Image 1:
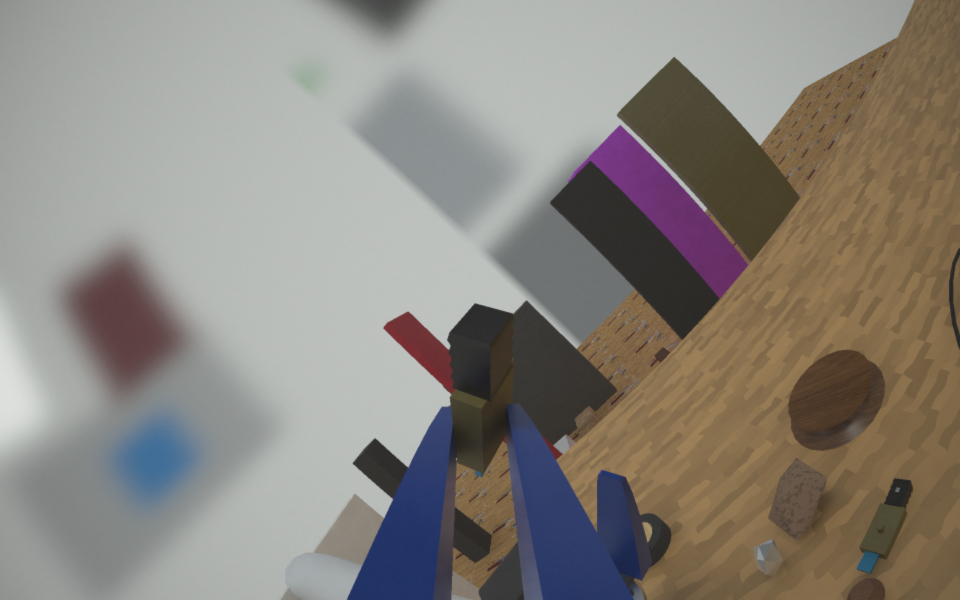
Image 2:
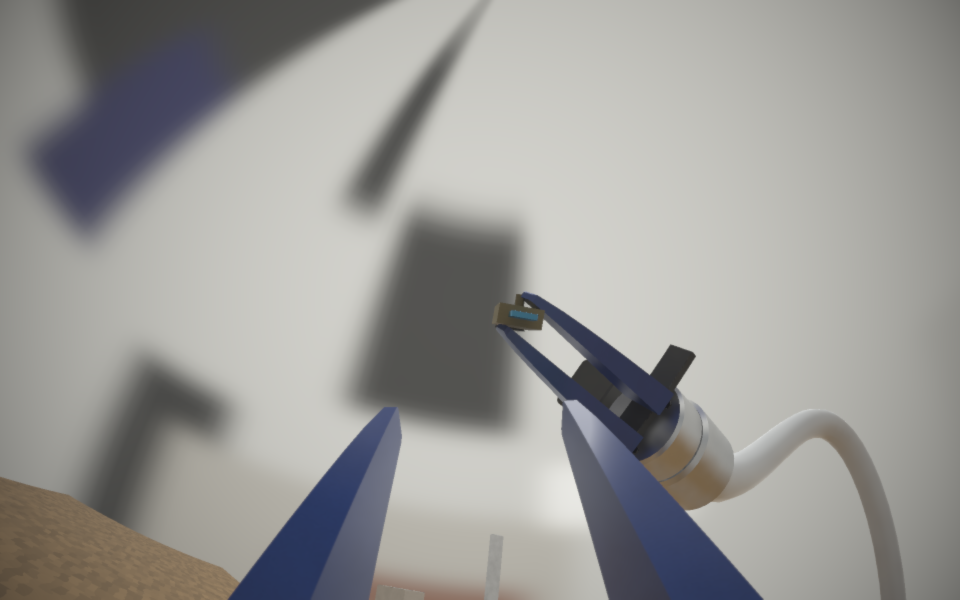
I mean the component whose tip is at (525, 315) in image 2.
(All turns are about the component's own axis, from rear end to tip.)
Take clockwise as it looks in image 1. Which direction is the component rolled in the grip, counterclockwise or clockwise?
Clockwise

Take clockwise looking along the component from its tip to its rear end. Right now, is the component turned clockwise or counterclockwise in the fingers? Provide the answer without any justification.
Counterclockwise

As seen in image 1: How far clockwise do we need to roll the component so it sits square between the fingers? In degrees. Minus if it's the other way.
-28

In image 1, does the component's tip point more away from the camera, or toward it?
Away
